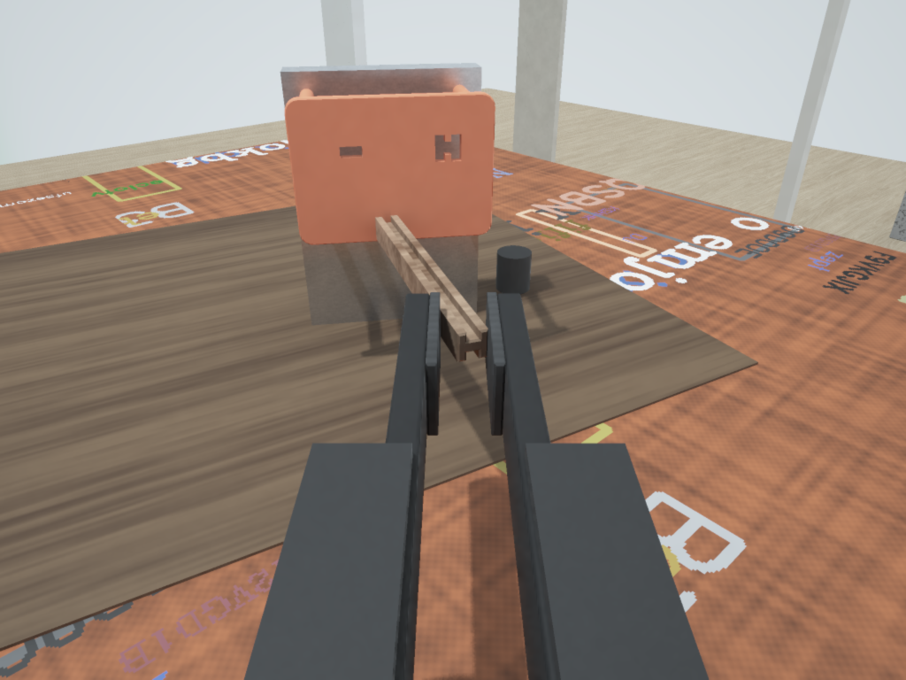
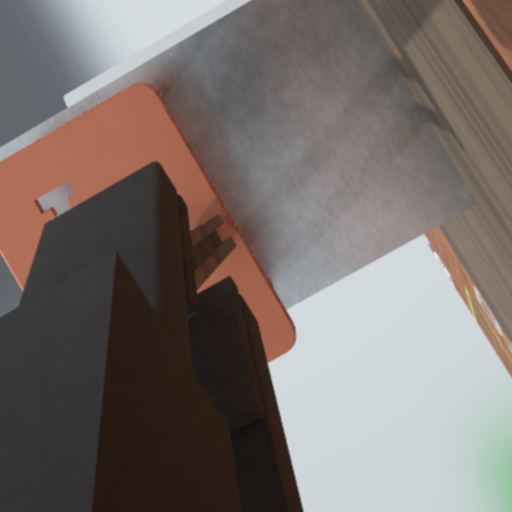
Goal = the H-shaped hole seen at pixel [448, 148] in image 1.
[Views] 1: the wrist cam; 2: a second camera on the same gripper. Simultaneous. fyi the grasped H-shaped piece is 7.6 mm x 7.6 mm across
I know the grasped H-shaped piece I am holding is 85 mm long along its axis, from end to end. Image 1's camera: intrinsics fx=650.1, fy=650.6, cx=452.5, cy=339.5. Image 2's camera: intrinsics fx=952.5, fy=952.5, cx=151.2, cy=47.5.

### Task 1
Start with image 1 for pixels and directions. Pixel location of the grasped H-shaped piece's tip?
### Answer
(386, 226)
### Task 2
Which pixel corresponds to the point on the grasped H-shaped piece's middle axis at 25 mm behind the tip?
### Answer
(405, 253)
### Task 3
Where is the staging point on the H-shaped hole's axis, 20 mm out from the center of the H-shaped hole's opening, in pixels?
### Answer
(458, 164)
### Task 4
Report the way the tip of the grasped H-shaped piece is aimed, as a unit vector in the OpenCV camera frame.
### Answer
[-0.32, -0.47, 0.82]
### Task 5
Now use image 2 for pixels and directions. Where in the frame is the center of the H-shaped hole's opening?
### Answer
(60, 208)
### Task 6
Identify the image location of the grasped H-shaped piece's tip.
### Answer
(212, 238)
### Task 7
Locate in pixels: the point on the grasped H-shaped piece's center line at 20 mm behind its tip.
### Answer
(201, 247)
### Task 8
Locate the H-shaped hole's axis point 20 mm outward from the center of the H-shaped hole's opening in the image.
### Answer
(42, 229)
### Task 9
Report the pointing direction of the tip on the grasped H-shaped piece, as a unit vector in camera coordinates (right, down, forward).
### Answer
[0.17, 0.11, 0.98]
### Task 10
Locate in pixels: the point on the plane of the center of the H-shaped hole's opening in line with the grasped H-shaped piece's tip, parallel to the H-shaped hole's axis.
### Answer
(212, 237)
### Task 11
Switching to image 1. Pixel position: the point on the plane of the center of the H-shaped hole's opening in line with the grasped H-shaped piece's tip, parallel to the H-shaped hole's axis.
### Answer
(386, 225)
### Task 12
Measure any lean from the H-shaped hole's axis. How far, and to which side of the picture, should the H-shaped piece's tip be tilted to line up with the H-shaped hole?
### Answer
9° to the right
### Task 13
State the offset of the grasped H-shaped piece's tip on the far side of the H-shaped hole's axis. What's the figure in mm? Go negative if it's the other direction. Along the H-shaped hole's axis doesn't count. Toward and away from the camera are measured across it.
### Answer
17.2
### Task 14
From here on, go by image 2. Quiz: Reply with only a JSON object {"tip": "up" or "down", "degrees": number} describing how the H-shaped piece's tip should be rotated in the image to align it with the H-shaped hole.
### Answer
{"tip": "up", "degrees": 8}
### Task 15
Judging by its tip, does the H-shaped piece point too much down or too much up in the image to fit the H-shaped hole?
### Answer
down
